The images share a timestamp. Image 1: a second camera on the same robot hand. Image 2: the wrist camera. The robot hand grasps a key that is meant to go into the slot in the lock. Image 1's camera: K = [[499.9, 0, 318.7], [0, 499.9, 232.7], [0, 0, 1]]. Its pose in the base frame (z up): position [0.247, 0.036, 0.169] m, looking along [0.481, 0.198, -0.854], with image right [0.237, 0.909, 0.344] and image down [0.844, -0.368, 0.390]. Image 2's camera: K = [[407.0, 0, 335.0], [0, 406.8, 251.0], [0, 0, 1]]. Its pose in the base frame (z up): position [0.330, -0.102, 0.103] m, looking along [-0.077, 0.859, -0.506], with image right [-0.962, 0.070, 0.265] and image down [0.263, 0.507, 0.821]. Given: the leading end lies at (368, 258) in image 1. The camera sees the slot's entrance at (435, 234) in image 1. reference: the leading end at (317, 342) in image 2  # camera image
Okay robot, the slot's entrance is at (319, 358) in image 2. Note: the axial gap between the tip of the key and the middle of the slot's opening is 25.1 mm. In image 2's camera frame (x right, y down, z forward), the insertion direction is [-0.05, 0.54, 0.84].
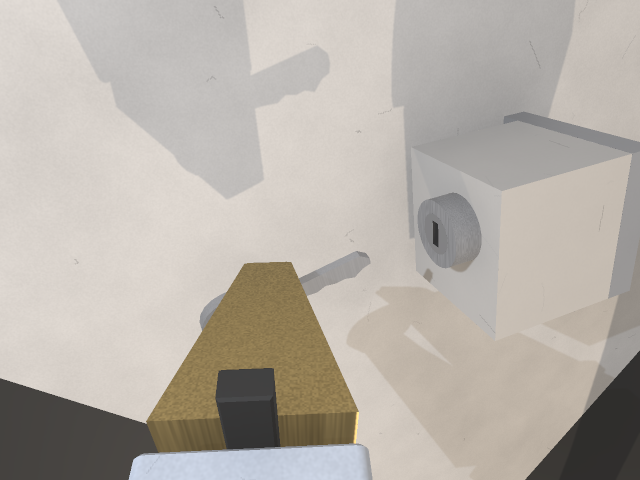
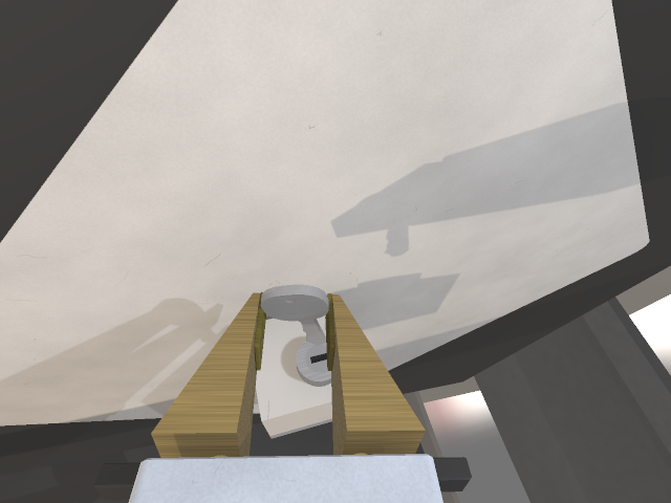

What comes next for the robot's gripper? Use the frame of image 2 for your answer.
Tilt the key's back end 11° to the right, pivoting on its leading end. Turn it 14° anticlockwise, as seen from its back end. Move the key 1.0 mm to the right and 0.6 mm away from the viewer. Then push it straight in.
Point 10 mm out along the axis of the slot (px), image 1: (409, 242)
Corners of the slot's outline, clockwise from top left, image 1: (432, 220), (438, 224), (438, 247), (433, 243)
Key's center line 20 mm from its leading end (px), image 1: (312, 285)
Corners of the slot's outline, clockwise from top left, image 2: (310, 357), (326, 352), (328, 359), (311, 363)
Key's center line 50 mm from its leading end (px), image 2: (291, 297)
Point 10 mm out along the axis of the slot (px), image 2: (319, 351)
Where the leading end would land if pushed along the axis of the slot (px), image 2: (317, 359)
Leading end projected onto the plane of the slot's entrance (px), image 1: (436, 237)
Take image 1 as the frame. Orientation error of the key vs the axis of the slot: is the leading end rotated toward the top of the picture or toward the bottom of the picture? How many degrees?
Up, 9°
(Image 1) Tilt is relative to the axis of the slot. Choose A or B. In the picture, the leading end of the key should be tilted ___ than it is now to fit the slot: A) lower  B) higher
A
